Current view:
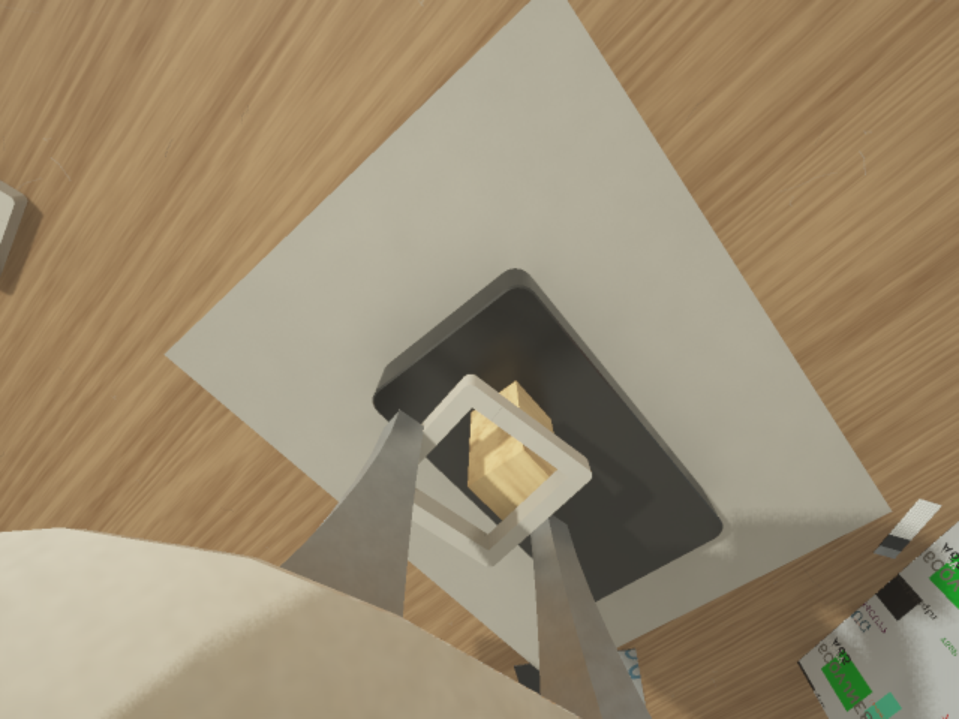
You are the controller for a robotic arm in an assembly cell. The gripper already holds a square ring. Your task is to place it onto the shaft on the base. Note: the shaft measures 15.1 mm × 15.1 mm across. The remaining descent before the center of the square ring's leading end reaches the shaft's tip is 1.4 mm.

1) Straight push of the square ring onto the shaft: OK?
Not yet. Roll the square ring 11° clockwise, as seen from its tail end. Shift the square ring 7.5 mm to the right and 7.0 mm further from the camera. Then guide it straight on.
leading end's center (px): (480, 469)
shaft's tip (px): (517, 490)
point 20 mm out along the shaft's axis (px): (523, 563)
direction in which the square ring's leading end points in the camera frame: [0.00, -0.41, 0.91]
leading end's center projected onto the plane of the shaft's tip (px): (480, 464)
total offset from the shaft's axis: 10.3 mm
